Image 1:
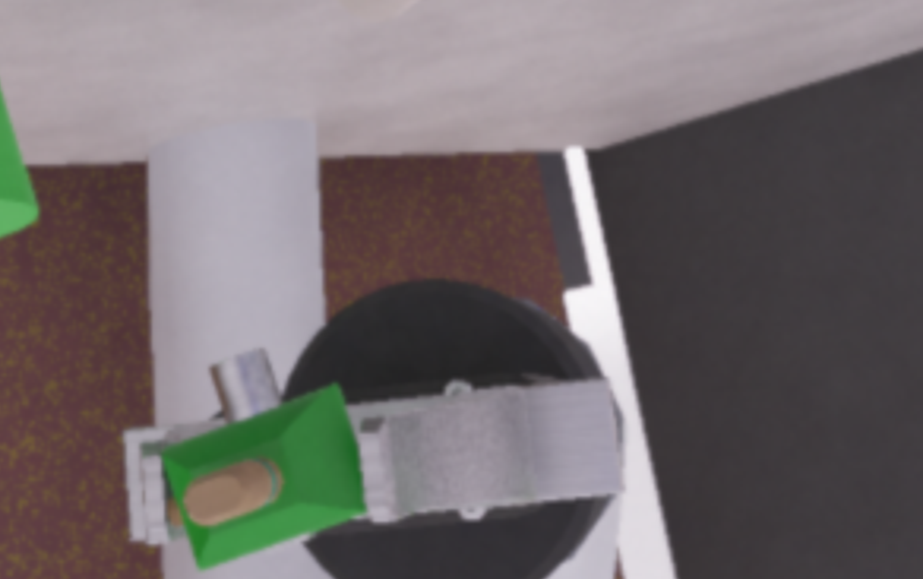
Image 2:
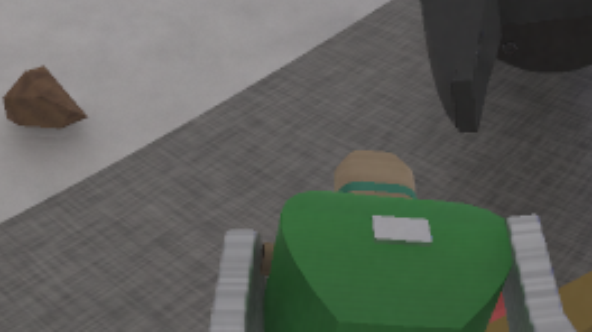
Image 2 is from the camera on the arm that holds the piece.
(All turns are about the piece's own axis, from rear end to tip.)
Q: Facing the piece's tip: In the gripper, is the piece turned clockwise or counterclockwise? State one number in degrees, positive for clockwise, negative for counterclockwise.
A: -13
